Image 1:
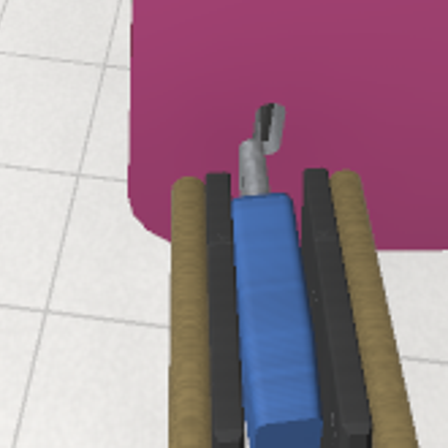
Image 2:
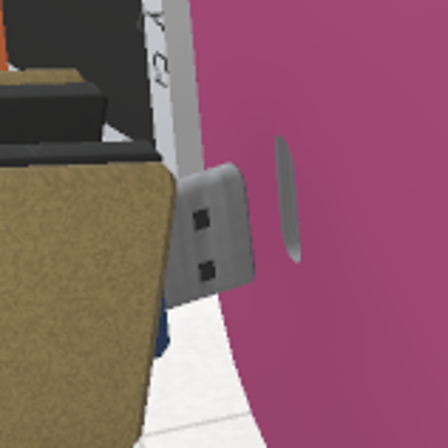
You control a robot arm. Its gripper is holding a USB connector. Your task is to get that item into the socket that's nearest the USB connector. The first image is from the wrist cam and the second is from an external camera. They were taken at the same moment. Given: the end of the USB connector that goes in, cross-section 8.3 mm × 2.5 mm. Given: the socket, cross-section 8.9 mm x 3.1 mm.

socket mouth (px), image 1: [268, 129]
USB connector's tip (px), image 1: [250, 161]
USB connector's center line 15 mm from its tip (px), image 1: [270, 313]
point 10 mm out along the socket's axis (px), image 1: [276, 223]
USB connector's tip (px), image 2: [243, 221]
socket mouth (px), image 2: [287, 199]
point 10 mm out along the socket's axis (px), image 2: [138, 242]
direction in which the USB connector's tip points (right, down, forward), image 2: [0.89, -0.27, 0.37]
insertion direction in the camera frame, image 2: [0.91, -0.25, 0.33]
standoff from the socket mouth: 2.3 mm
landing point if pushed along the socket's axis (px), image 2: [278, 211]
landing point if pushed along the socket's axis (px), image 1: [249, 140]

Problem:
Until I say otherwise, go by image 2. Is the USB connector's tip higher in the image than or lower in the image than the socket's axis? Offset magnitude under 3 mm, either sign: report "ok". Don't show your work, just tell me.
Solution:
ok

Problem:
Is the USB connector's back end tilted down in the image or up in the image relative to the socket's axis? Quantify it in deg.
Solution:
2 degrees down

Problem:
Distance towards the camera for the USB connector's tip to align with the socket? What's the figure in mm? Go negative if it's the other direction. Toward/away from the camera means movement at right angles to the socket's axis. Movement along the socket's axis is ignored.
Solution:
+2.6

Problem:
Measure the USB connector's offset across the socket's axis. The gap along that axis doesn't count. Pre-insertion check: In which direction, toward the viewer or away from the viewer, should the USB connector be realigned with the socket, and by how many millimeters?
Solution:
Toward the viewer, 2.6 mm

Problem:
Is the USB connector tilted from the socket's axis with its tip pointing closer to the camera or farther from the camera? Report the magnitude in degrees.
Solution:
3 degrees farther

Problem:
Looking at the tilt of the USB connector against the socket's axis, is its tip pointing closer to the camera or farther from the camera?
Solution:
farther

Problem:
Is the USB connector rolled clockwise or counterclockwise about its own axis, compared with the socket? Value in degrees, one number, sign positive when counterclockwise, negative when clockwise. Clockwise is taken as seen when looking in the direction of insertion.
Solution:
+4
